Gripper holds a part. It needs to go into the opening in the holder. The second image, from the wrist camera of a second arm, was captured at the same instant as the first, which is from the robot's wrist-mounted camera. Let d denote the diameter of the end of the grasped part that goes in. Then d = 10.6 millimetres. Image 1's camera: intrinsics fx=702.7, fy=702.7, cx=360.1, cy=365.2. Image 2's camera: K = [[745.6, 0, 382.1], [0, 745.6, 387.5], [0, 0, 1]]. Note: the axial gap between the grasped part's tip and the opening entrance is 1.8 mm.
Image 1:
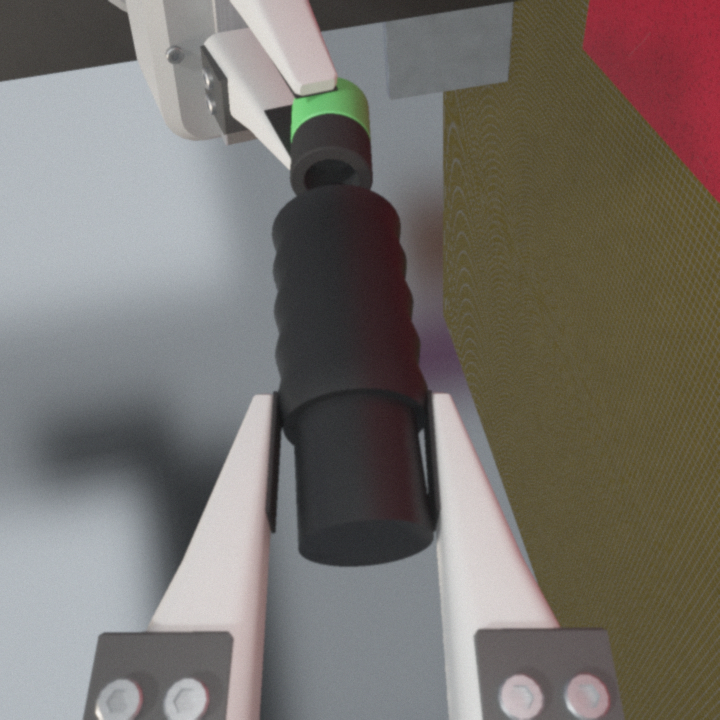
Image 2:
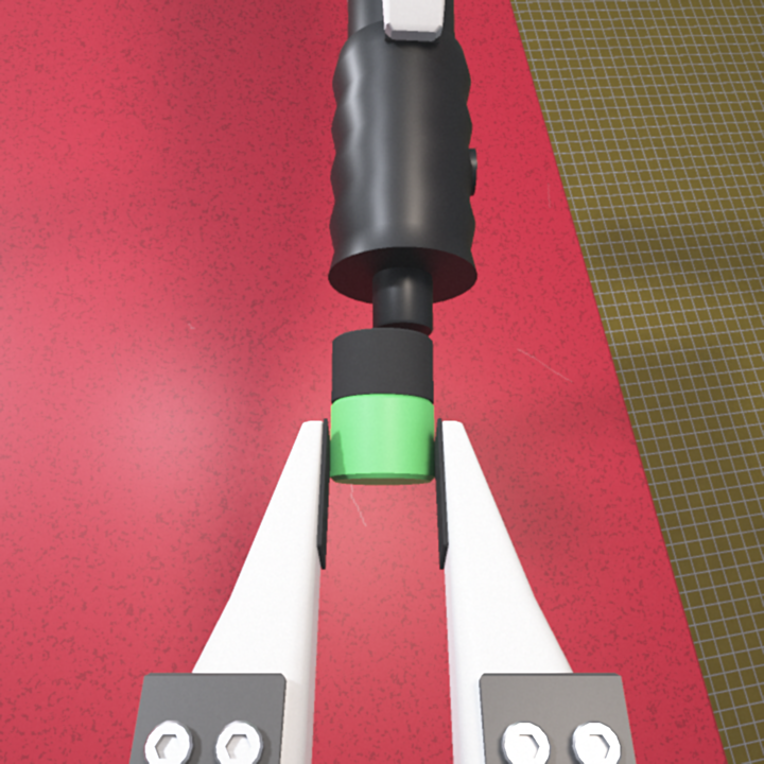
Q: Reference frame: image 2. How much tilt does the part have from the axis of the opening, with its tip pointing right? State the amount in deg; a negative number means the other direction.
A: 0
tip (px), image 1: [333, 200]

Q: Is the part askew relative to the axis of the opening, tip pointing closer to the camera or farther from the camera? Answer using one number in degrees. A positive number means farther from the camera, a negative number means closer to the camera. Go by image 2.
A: -3

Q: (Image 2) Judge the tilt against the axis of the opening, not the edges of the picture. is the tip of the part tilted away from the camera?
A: no
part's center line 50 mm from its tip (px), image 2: [401, 83]
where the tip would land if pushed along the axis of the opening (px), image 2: [402, 342]
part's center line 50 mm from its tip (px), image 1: [353, 404]
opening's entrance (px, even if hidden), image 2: [382, 341]
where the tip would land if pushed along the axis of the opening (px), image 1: [333, 194]

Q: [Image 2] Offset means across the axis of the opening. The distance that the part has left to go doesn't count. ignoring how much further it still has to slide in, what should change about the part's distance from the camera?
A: make it closer

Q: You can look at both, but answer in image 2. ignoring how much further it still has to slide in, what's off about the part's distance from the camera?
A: it's too far
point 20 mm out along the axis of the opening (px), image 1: [332, 252]
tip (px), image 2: [402, 332]
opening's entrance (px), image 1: [331, 181]
